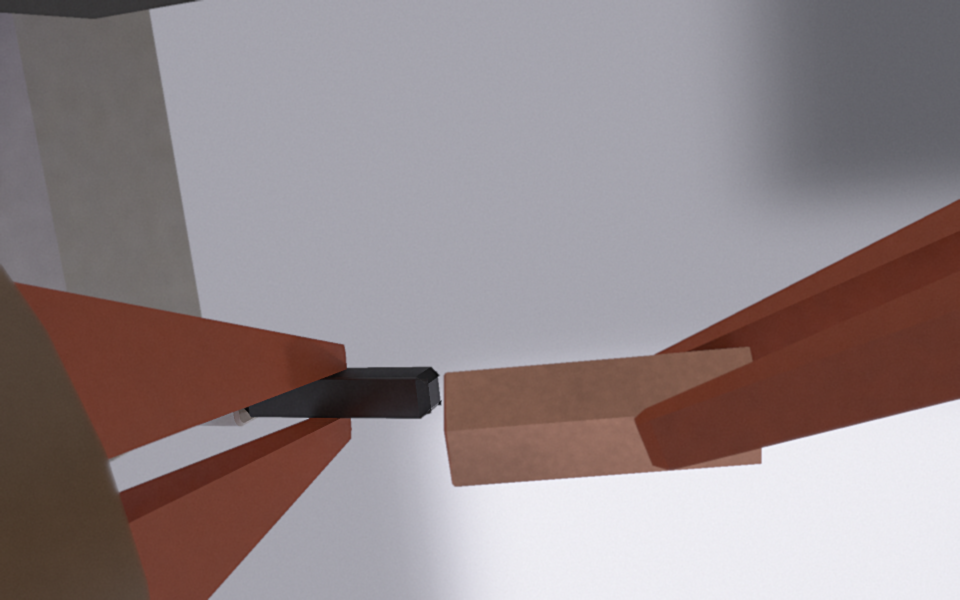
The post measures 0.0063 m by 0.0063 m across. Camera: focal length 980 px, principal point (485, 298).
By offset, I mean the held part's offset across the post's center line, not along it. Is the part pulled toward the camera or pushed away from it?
pulled

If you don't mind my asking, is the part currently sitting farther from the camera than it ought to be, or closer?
closer

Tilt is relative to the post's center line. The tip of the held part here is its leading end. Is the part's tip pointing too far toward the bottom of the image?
Yes

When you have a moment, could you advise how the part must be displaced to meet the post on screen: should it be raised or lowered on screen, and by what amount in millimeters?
Raised, 4.2 mm

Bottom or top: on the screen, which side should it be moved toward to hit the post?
top

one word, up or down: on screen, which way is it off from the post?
down

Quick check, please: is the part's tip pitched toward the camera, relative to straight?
Yes

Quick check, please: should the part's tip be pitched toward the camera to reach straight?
No

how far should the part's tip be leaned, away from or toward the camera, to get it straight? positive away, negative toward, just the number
+16°
